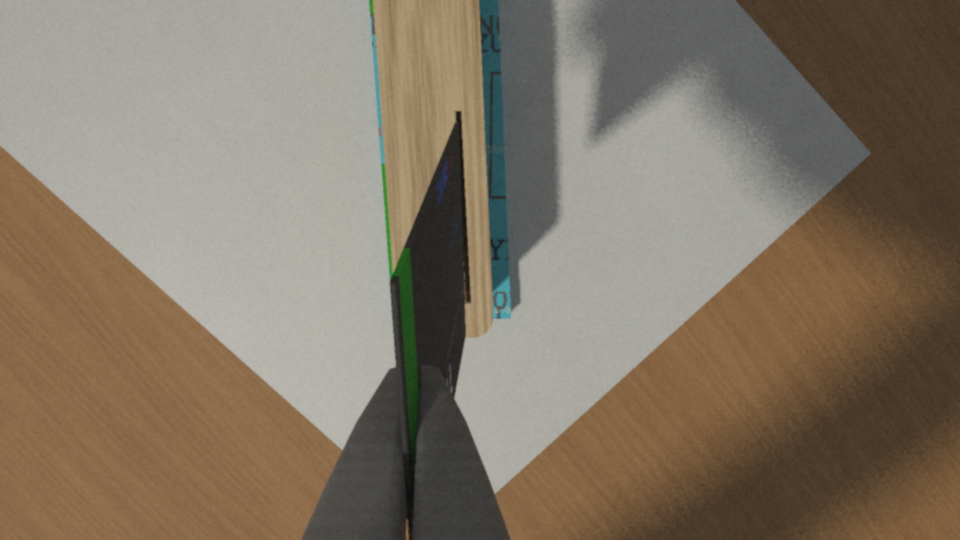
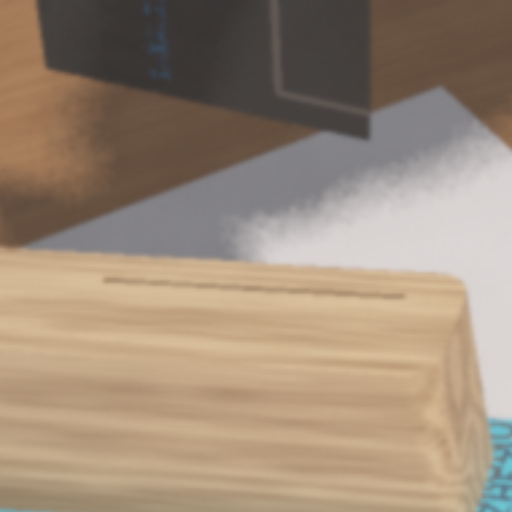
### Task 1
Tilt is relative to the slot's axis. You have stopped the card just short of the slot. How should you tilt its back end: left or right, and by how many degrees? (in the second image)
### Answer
Left, 7.6°
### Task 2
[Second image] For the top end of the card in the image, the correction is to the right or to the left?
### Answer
left
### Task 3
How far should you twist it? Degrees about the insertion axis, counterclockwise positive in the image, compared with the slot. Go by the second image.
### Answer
+1.8
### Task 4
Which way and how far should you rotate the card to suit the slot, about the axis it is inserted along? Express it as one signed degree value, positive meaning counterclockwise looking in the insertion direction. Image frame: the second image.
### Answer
+1.8°
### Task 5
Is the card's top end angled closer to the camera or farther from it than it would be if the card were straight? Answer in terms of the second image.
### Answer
It's angled closer to the camera.
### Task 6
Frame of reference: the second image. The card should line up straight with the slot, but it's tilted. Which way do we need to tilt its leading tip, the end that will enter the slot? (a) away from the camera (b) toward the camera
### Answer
b
